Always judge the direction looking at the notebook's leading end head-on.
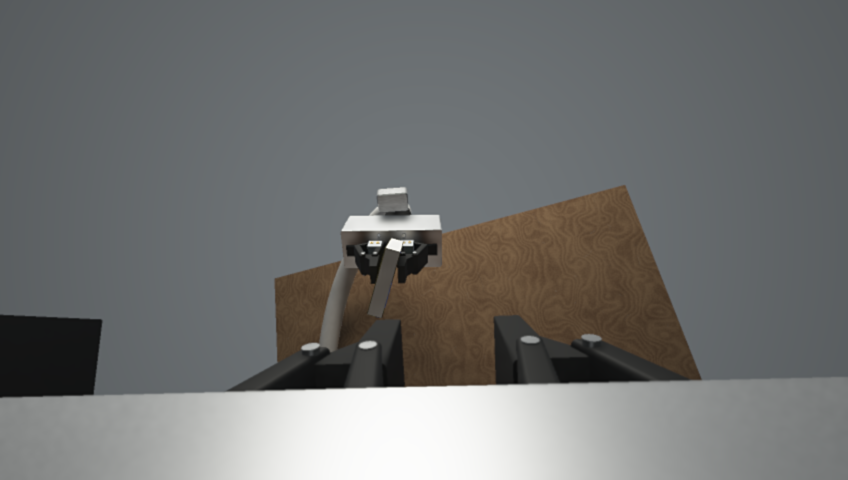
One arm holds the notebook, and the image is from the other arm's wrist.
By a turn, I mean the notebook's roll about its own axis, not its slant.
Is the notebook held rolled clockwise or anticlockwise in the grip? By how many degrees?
Clockwise, 17 degrees
